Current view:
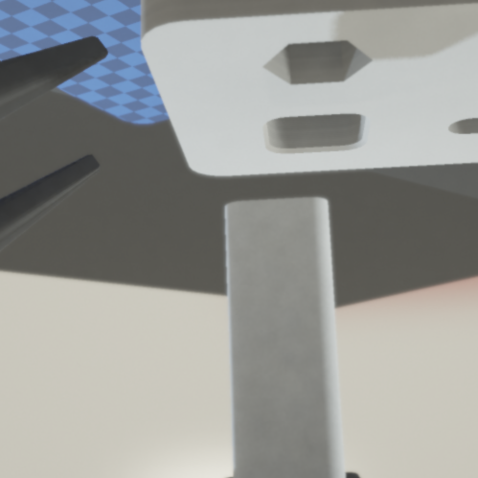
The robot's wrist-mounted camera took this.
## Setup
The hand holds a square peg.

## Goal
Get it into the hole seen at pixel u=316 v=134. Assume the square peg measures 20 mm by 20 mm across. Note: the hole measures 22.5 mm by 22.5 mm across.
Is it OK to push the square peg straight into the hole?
No. Move the square peg 9.3 mm right and 23.6 mm away from the camera. Then push it straight in.
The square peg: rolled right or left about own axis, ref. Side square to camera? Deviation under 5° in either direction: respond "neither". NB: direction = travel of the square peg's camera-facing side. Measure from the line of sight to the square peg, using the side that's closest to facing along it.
neither
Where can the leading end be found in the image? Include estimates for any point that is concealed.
(277, 213)
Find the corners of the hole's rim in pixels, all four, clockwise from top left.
(265, 119), (367, 113), (361, 148), (270, 153)
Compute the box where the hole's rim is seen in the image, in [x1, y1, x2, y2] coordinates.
[265, 113, 367, 153]
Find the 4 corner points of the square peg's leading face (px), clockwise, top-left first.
(223, 201), (327, 196), (326, 224), (232, 229)
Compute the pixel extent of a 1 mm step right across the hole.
4.3
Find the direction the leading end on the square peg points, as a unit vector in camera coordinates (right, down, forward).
[-0.04, -0.96, 0.29]
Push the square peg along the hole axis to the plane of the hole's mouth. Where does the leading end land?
(271, 97)
